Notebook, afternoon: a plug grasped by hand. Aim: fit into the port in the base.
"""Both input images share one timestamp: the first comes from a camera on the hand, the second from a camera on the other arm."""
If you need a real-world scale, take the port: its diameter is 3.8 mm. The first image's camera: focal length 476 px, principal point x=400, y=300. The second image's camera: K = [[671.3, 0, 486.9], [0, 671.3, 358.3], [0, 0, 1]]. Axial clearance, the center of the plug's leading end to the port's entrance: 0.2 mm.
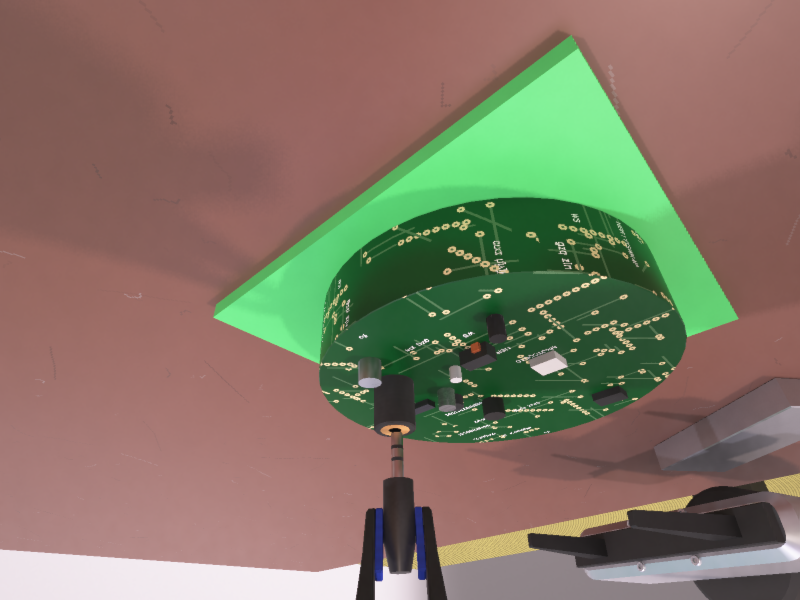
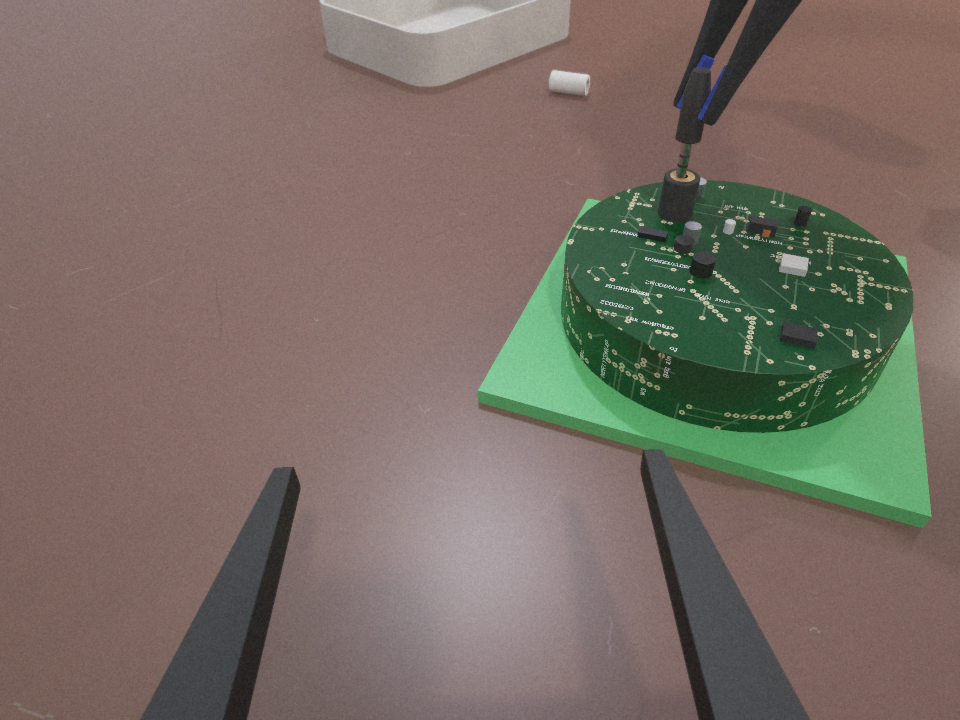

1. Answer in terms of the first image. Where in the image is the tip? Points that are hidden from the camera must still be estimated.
x=396, y=432

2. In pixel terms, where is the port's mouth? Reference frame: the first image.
x=395, y=430

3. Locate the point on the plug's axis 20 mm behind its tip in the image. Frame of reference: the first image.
x=398, y=504

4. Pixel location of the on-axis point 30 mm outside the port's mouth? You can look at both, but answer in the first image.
x=397, y=543

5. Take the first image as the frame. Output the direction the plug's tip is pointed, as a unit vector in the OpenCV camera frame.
[-0.03, -0.81, 0.59]

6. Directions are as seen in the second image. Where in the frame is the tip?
x=680, y=177

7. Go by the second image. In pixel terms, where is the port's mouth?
x=682, y=175

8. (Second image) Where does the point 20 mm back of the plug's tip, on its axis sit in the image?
x=691, y=121

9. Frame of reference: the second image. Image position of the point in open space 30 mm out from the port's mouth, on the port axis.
x=700, y=89

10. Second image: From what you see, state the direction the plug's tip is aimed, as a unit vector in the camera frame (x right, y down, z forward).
[0.01, 0.73, 0.68]

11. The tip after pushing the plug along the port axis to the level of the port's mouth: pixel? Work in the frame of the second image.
x=680, y=177

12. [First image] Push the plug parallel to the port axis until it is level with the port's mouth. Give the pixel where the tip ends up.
x=396, y=431

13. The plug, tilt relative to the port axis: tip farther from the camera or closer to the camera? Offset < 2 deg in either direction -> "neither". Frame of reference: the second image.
neither

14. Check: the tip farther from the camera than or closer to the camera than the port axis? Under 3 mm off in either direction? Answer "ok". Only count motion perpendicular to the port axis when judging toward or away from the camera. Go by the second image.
ok

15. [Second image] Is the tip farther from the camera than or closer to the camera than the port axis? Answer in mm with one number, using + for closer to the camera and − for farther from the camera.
1.3
